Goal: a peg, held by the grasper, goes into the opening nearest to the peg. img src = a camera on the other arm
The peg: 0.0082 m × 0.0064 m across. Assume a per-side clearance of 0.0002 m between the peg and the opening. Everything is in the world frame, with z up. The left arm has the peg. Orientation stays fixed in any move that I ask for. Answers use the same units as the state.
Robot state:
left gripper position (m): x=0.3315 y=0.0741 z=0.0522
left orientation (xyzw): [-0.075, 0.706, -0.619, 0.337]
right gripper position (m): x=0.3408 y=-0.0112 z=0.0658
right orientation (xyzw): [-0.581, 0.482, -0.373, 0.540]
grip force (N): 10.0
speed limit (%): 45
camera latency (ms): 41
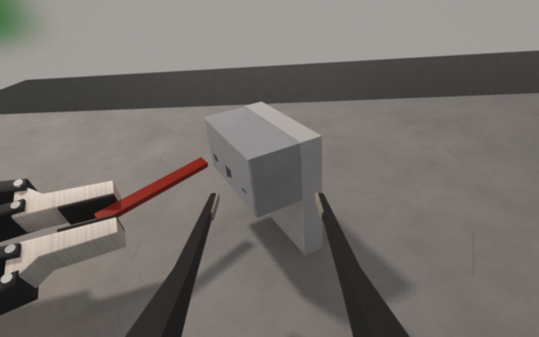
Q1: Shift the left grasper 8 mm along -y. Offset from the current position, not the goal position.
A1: x=0.0000 y=-0.0080 z=0.0000
